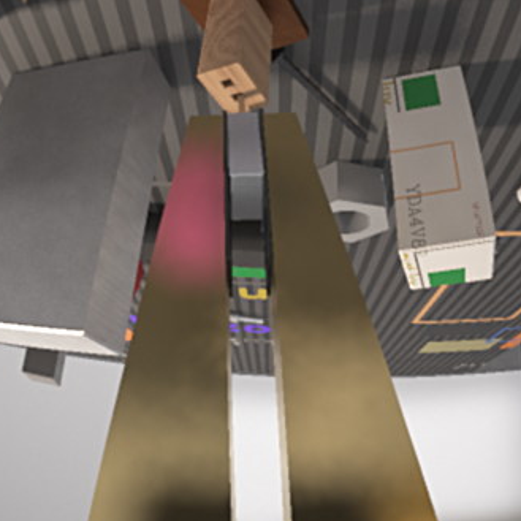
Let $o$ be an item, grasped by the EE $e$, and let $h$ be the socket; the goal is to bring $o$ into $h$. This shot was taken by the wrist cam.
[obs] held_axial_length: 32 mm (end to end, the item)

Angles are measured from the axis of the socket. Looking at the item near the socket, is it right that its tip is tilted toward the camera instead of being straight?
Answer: No
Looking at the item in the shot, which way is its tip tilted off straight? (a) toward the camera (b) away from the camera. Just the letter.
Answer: b
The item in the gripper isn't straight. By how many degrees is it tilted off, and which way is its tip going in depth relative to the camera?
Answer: 21°, tip away from the camera
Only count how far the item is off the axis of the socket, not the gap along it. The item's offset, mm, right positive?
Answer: 2.2 mm
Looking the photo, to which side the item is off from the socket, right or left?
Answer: Right
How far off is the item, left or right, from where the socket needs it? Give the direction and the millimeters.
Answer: 2.2 mm right
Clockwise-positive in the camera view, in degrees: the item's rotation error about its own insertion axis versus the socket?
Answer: 26°
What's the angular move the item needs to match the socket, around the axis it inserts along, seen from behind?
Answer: 26 degrees counterclockwise
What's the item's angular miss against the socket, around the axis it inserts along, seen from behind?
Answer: 26 degrees clockwise
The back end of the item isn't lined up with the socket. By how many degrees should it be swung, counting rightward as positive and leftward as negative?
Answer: -4°
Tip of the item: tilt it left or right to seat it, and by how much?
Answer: Right by 4°
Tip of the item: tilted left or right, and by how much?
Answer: Left by 4°
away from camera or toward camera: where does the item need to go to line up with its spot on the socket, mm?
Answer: toward camera, 4.0 mm
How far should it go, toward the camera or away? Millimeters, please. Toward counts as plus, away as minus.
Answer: +4.0 mm
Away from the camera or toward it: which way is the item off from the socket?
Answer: away
